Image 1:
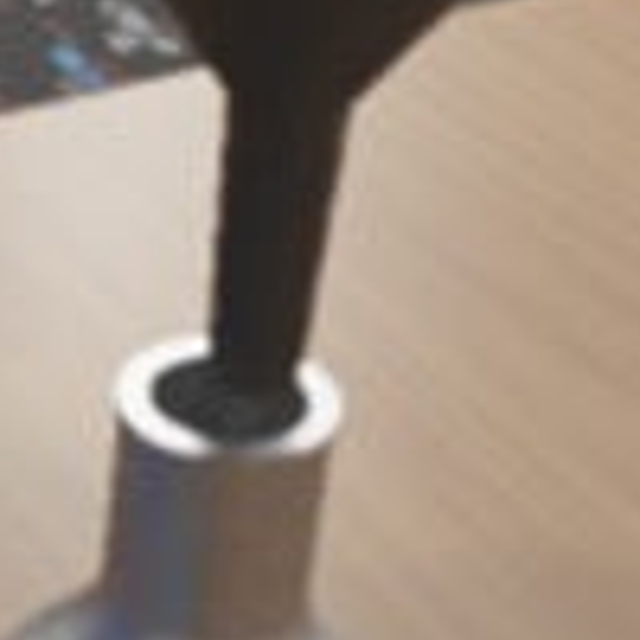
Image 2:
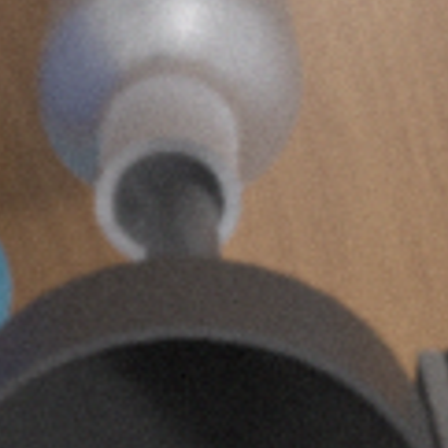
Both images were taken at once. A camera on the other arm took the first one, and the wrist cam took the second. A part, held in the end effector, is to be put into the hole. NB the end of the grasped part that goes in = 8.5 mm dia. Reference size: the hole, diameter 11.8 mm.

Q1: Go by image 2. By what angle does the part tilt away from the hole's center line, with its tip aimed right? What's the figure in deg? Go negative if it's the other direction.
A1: 0
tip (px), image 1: (252, 371)
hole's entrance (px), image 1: (228, 396)
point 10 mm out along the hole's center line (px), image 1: (243, 278)
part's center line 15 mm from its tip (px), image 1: (277, 188)
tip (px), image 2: (182, 213)
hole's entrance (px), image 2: (168, 202)
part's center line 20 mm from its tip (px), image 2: (183, 310)
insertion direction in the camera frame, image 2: [0.01, -0.42, 0.91]
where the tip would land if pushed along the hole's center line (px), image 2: (182, 203)
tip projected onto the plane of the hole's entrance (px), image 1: (249, 396)
